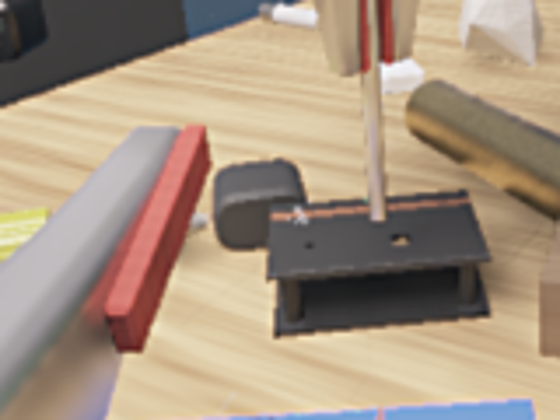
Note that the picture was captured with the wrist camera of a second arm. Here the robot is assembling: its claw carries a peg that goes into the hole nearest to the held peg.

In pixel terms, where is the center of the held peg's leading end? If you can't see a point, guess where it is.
(378,218)
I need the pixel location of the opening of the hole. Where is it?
(400,237)
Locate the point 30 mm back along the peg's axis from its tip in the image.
(372,106)
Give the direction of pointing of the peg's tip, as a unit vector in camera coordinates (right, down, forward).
[0.01, 0.90, 0.44]
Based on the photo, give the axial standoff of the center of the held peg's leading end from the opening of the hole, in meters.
0.0084 m
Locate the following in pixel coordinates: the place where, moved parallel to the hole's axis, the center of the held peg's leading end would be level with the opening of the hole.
(380,248)
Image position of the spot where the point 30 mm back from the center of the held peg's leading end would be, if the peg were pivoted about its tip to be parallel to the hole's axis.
(371,105)
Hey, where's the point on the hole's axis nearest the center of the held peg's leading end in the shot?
(399,208)
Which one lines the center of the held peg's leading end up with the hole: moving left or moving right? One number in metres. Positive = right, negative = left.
0.0053
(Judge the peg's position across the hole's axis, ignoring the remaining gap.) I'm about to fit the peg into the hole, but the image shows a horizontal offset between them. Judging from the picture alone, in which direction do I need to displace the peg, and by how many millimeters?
Right, 5.3 mm.
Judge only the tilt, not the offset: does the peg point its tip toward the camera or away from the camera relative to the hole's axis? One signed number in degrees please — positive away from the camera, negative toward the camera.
1
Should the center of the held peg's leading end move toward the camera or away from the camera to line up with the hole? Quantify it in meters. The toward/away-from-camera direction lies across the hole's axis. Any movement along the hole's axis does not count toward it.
Away, 0.0051 m
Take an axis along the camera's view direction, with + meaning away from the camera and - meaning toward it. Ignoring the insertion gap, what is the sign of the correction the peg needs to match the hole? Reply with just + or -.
+
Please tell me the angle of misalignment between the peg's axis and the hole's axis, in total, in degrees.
1°
